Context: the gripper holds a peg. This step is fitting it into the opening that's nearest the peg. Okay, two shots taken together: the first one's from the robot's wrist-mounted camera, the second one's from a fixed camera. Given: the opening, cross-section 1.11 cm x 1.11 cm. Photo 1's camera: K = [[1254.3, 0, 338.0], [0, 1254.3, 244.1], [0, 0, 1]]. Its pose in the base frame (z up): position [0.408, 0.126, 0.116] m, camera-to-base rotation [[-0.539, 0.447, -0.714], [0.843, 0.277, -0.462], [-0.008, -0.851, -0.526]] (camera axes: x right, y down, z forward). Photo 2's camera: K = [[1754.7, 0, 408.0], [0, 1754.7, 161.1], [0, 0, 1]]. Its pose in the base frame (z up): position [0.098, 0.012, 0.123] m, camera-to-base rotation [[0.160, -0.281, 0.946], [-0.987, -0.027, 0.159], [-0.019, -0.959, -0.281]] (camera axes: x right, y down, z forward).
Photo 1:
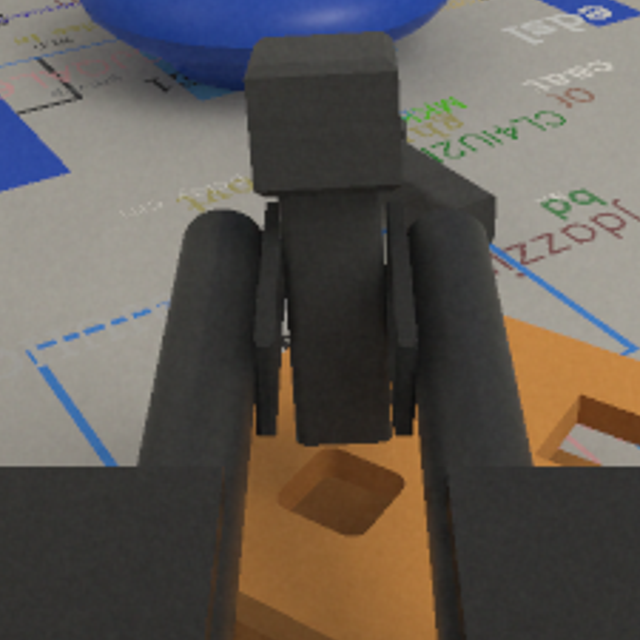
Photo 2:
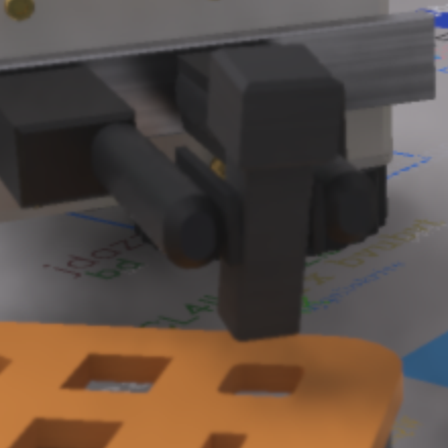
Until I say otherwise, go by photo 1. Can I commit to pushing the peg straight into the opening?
No. Tilt the peg's rear end 2.7° right and 10.5° to the near side, pivoting on its tip. Roll it 32.7° clockwise, as seen from its rear end. Move the peg 0.6 mm to the near side. Then slide it straight in.
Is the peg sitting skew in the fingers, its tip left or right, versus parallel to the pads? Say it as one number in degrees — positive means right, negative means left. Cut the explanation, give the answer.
3.2
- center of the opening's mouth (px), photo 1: (341, 490)
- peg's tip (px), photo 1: (344, 420)
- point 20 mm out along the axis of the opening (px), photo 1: (340, 339)
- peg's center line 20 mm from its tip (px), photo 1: (333, 241)
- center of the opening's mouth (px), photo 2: (262, 379)
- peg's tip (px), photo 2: (258, 321)
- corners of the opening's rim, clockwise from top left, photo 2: (234, 362), (308, 366), (291, 397), (214, 393)
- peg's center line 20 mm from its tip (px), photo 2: (267, 194)
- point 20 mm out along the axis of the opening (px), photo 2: (256, 247)
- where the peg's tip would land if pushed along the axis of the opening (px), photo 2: (261, 381)
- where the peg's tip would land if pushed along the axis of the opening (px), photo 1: (344, 486)
